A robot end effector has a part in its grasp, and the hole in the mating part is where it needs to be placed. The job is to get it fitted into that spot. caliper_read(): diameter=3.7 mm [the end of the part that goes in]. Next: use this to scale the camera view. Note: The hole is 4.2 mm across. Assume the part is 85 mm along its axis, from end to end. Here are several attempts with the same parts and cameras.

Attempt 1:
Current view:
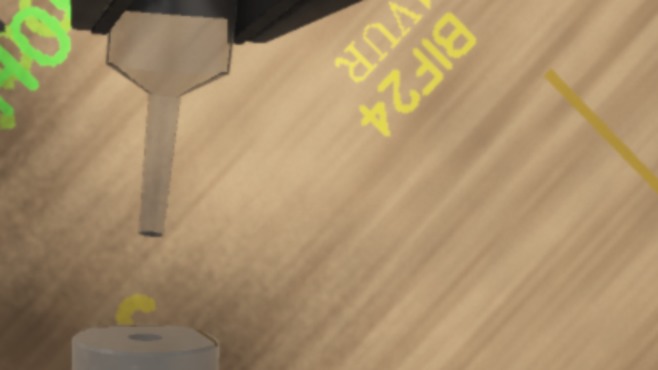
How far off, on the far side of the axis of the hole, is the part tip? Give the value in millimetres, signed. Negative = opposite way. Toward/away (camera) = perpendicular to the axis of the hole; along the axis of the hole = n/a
2

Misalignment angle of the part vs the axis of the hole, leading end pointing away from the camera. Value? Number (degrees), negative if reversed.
6

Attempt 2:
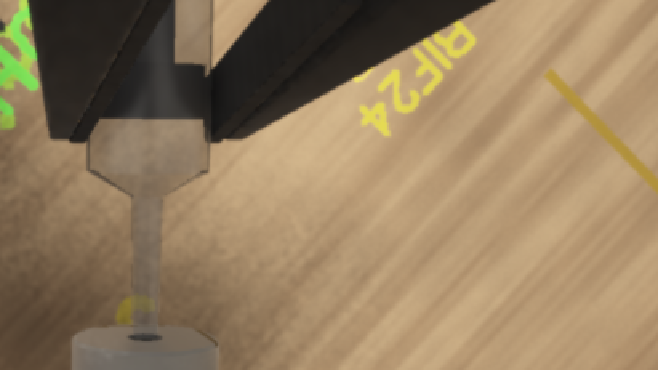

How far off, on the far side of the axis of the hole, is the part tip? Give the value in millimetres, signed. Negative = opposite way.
0

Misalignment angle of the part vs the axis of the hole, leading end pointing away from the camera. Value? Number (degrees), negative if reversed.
0

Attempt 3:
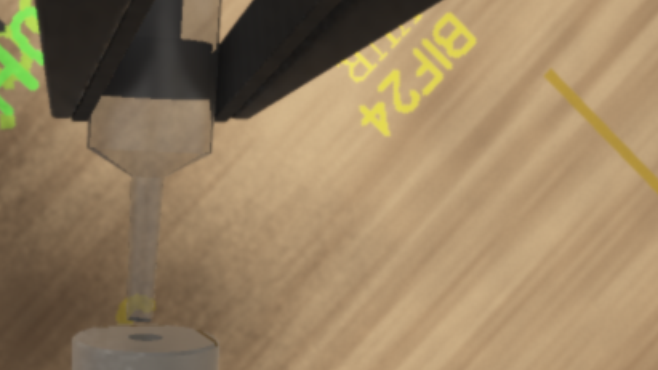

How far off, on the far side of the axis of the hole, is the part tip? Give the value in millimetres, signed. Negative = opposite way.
-3

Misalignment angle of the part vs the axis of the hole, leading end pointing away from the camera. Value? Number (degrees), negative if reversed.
-1

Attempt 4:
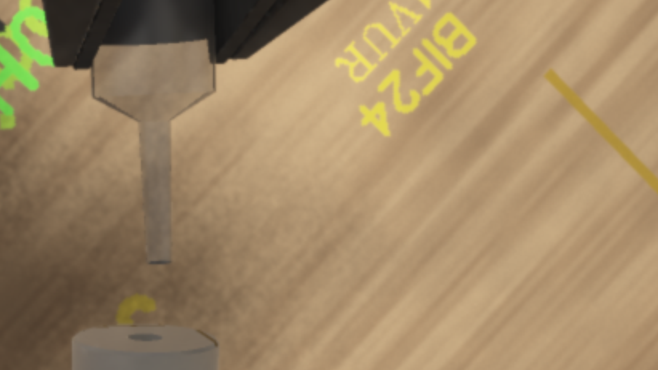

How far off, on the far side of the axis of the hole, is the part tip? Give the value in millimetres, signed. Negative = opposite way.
0

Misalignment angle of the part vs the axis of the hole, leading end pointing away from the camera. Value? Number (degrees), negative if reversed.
1

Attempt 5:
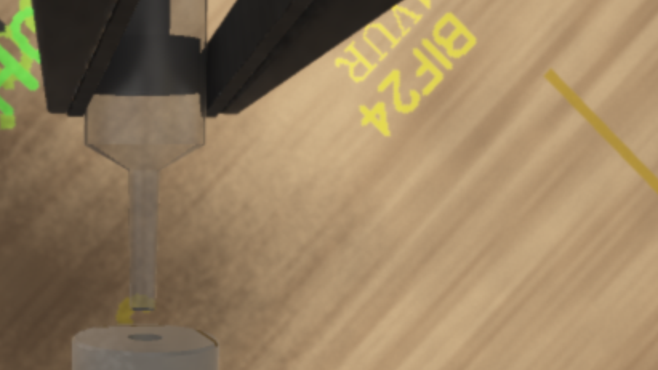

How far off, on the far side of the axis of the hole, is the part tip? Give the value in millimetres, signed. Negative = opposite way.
1

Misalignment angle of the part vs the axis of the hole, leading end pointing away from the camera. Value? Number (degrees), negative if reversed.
-2

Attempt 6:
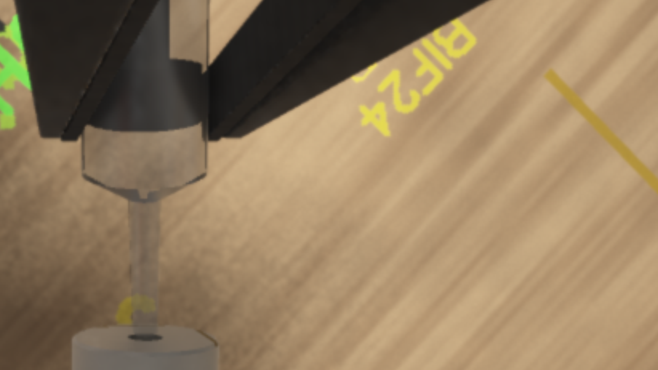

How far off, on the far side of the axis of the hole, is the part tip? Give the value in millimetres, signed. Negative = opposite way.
1

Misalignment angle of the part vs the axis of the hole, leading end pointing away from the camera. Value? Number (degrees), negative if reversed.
11

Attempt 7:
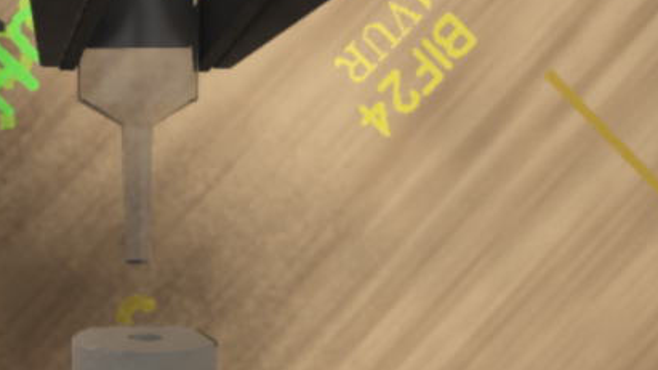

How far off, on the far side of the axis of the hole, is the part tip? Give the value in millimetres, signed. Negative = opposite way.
5

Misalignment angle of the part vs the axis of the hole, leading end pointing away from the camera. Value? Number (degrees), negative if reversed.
4

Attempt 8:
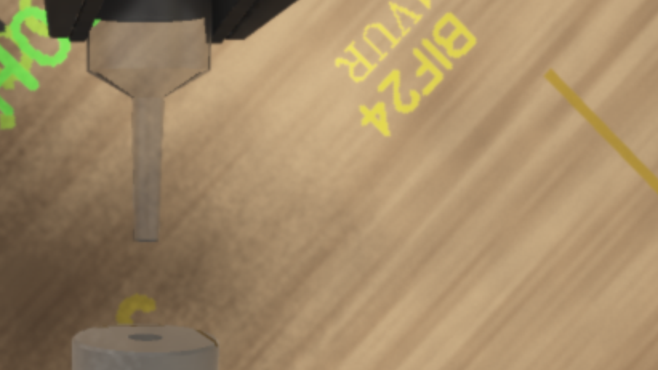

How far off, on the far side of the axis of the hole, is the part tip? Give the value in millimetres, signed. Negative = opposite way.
0

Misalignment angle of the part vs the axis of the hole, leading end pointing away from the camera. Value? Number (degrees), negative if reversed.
0
